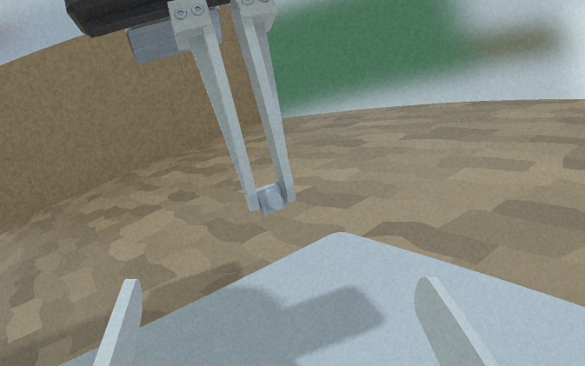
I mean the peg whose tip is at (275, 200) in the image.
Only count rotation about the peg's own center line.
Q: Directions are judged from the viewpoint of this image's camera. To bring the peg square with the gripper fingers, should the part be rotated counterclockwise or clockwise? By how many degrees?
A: Clockwise, 7°
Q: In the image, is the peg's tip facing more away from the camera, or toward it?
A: Toward
